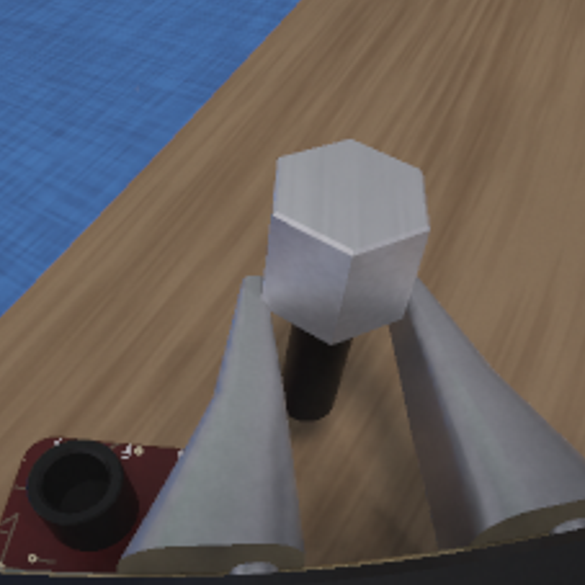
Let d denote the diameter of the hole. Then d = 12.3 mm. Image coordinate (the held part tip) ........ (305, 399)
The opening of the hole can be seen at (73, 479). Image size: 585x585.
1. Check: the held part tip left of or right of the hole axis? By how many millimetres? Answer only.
right, 43.2 mm

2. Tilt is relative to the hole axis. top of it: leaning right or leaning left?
right

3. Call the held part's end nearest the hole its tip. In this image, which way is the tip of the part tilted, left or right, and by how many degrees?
Left, 11 degrees

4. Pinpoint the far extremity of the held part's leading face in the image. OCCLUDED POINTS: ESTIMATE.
(296, 380)

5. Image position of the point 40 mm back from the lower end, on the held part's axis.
(341, 240)

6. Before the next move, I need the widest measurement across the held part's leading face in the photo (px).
50 px

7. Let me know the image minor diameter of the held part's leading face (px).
40 px

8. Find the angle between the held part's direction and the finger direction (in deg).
90 degrees

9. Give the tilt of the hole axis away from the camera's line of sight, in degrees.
33 degrees

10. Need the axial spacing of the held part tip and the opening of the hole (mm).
2.3 mm

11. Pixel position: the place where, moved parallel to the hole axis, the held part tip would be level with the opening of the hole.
(306, 406)
